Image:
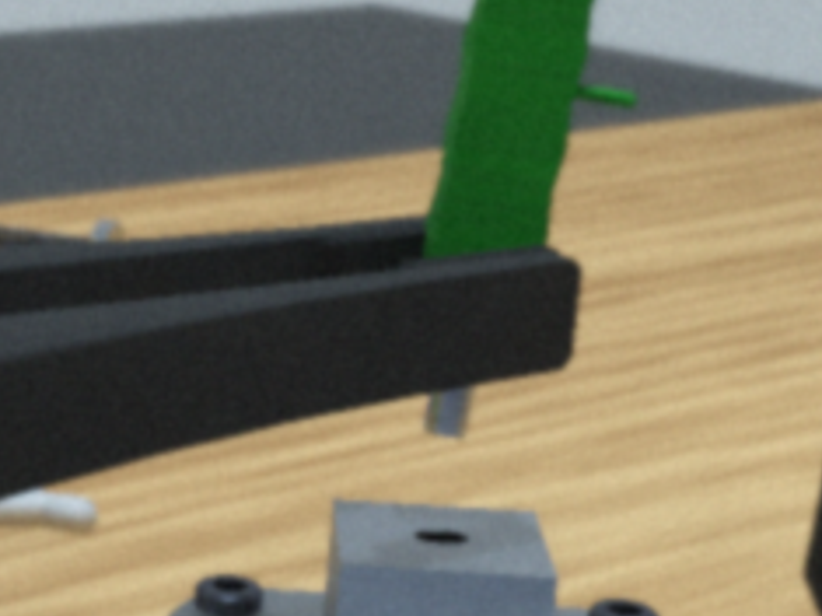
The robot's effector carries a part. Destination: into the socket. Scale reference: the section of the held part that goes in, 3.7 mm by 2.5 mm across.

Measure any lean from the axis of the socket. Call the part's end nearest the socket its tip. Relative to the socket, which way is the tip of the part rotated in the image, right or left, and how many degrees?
Left, 6 degrees
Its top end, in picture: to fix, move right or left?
left
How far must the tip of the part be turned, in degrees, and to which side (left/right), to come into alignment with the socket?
6 degrees, right
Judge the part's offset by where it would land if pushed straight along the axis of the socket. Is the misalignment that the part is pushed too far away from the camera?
Yes
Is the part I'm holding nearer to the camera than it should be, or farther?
It's farther than it should be.
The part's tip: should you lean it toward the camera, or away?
away
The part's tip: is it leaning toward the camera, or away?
toward
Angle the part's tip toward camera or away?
away
